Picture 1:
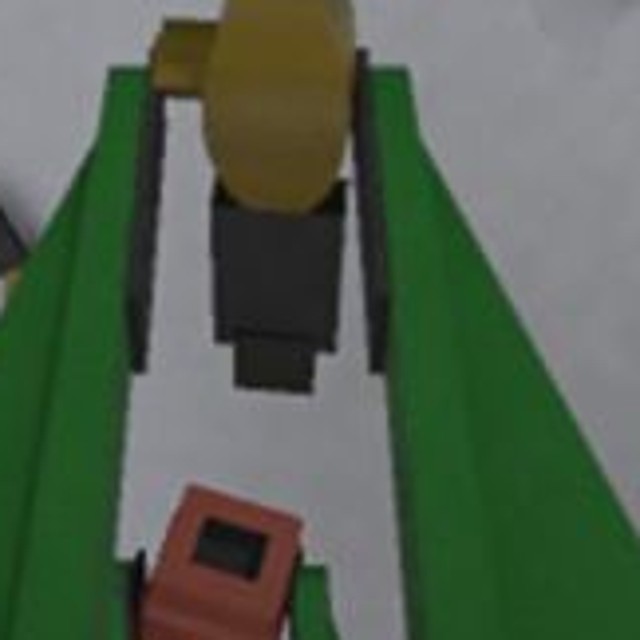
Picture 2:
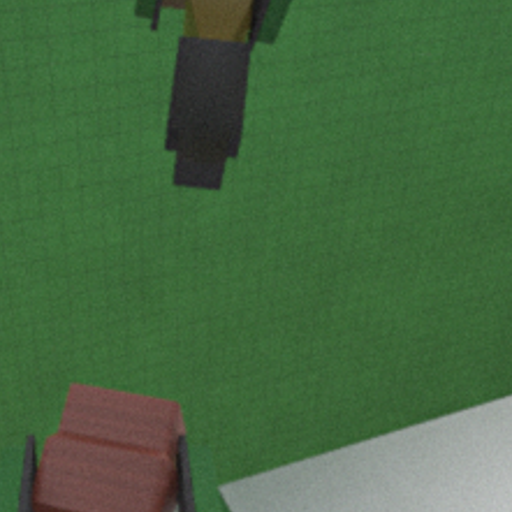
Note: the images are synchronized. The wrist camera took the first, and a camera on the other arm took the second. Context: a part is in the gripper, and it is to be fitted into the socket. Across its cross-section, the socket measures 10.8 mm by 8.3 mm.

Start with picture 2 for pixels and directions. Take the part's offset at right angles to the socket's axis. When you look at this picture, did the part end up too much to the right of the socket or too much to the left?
right
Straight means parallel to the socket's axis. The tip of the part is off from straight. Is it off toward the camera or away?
toward
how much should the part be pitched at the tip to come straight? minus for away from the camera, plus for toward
-6°
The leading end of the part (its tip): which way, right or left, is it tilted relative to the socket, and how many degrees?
Right, 6°
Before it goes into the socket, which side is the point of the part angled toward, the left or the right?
It's angled toward the right.
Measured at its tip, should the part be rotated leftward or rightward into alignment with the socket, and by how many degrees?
Leftward, 6°
